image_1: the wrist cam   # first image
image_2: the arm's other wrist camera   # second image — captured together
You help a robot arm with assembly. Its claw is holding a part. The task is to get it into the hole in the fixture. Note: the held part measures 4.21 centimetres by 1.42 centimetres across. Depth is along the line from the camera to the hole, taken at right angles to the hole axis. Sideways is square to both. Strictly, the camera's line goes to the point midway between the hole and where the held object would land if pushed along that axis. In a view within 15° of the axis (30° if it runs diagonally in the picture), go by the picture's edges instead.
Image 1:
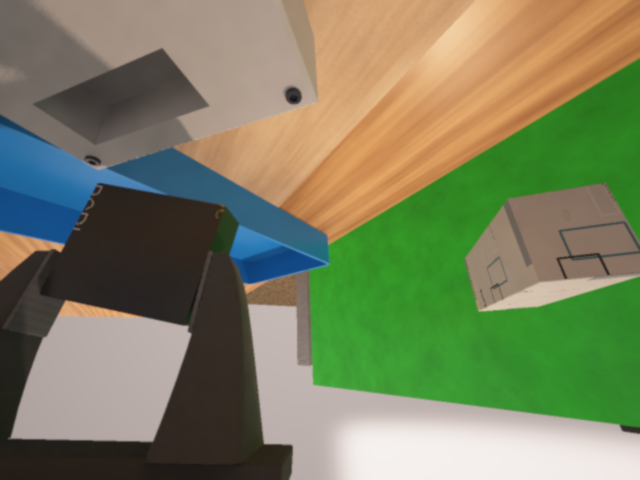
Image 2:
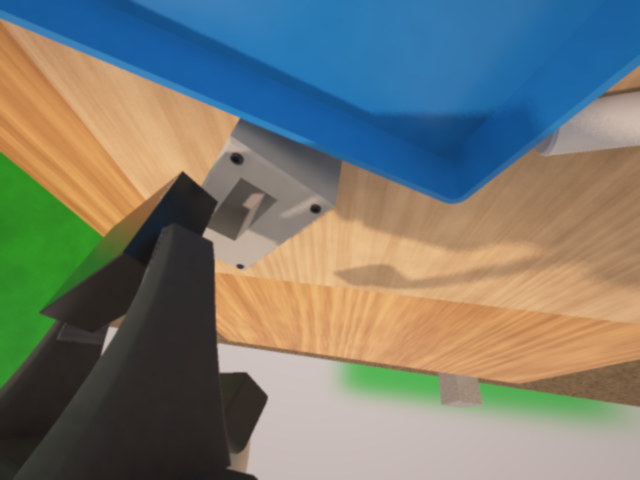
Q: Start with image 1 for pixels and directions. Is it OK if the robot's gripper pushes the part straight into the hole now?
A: Not yet. Tilt the part's tail end 8.2 degrees right and 12.2 degrees to the near side, pivoting on its leading end. Turn it 17.1 degrees counterclockwise, as seen from its tail end. Move the part 18.2 mm left and 16.0 mm to the near side. Then push it straight in.
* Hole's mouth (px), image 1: (122, 105)
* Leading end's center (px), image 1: (173, 203)
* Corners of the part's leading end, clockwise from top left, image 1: (98, 181), (225, 204), (239, 222), (129, 202)
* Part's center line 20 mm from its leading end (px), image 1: (149, 260)
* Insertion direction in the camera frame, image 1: [-0.05, -0.92, 0.39]
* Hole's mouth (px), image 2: (237, 214)
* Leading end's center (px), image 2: (162, 215)
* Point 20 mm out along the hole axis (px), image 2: (221, 252)
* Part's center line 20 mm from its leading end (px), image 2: (134, 256)
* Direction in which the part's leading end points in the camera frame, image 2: [-0.01, -0.69, 0.72]
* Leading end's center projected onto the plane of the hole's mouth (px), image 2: (184, 181)
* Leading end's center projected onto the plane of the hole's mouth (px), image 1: (181, 162)
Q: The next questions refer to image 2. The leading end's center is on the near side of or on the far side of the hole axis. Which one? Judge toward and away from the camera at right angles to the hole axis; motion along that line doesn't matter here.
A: Near side
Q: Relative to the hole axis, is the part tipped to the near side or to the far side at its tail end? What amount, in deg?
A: 14.7 degrees to the near side
